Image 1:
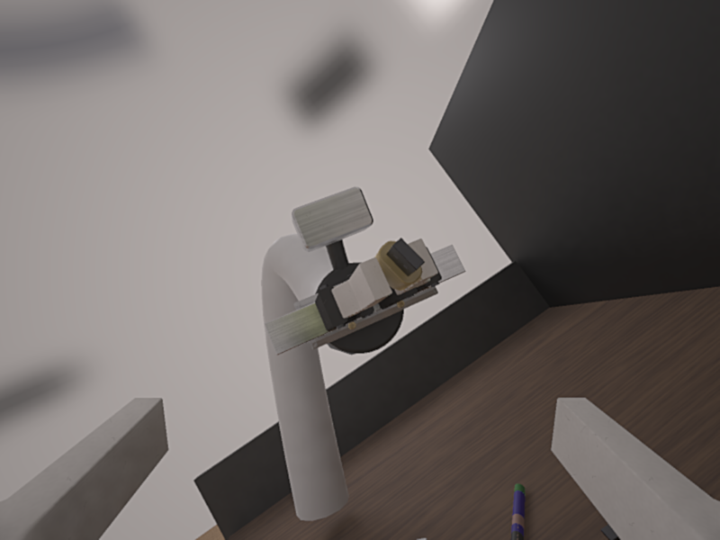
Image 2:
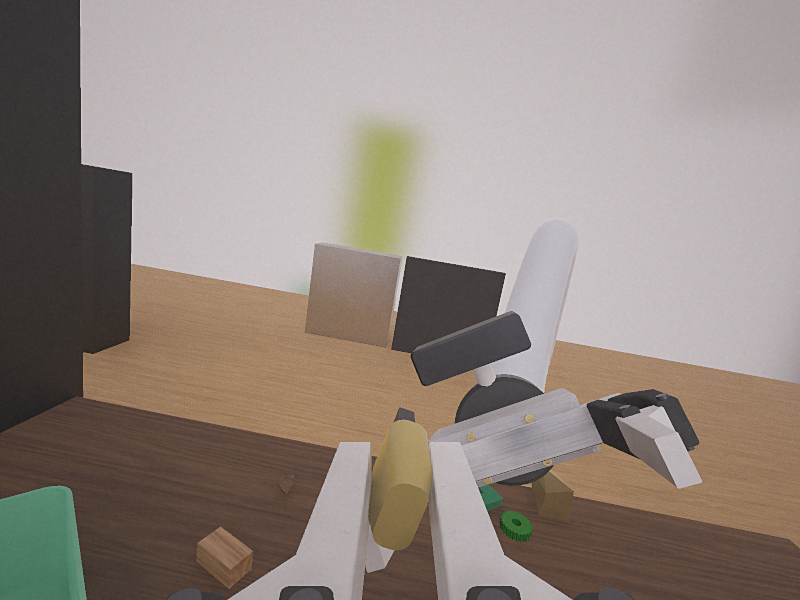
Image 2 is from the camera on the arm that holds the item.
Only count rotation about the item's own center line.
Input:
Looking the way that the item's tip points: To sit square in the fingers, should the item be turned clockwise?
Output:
no
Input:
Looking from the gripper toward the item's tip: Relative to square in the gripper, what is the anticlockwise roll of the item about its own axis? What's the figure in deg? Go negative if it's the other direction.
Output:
-19.8
